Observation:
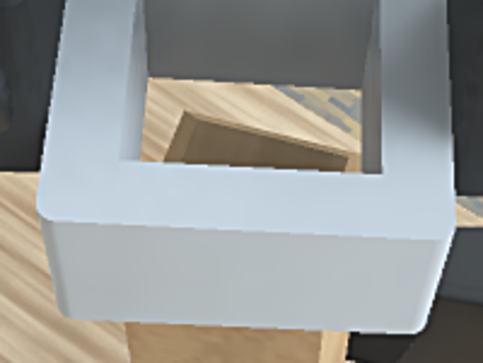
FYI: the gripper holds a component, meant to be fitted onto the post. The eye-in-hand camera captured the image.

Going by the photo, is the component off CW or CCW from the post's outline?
It's off 14° CCW.
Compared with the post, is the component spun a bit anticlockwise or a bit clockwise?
anticlockwise
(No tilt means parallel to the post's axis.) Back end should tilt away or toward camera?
away
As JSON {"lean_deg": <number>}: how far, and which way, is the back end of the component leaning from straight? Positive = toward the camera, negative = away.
{"lean_deg": 2}
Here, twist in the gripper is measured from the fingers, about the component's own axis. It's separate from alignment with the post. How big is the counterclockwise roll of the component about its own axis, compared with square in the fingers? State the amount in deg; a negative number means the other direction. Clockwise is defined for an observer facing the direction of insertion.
0
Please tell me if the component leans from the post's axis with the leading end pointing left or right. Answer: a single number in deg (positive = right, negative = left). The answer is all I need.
-1
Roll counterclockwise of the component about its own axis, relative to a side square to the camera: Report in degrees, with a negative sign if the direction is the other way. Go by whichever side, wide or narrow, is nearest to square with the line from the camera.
0
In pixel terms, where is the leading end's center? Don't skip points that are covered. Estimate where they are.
[250, 173]
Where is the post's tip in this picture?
[250, 200]
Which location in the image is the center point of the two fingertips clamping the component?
[254, 102]
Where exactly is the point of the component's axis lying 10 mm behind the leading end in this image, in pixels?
[254, 101]
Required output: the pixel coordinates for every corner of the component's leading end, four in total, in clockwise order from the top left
[94, 27], [417, 47], [425, 336], [55, 320]
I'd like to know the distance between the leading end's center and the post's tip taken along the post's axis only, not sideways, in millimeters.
4.0
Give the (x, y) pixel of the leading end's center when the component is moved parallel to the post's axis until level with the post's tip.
[250, 200]
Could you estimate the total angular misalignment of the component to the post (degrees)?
2
